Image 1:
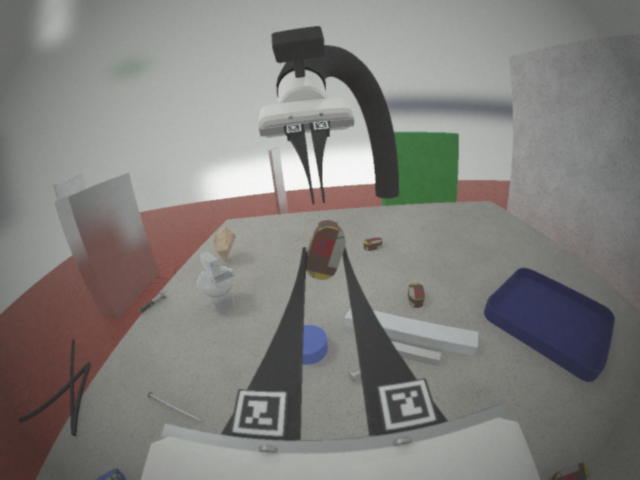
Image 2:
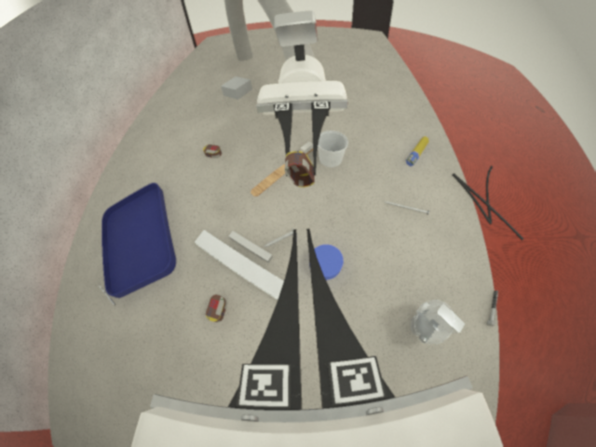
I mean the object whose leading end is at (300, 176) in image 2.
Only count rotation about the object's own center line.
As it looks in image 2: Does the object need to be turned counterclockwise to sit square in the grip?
no
